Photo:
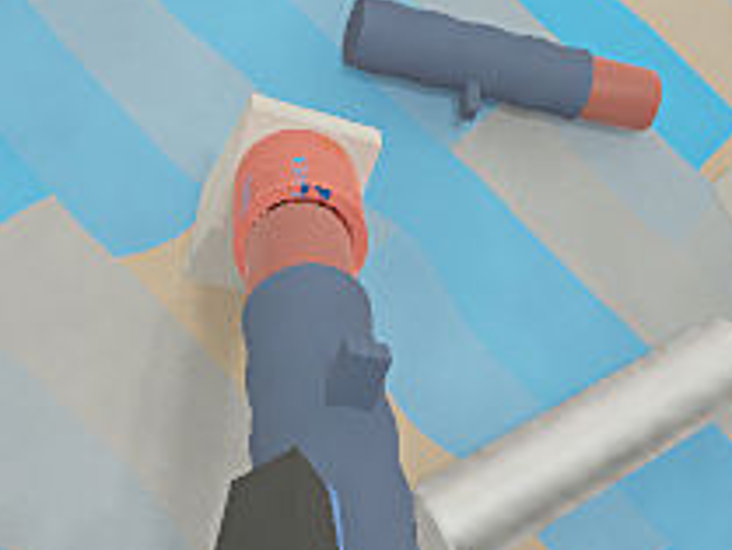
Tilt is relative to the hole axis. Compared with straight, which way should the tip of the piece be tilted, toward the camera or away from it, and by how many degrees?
Away from the camera, 3°

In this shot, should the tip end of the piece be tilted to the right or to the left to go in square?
It should be tilted to the right.

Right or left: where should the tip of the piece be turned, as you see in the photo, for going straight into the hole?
right

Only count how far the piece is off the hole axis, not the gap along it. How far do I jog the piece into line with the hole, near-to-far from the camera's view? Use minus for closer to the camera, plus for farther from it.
+13.9 mm

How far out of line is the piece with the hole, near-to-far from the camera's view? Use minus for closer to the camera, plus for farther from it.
-13.9 mm

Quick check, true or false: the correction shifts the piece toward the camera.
False
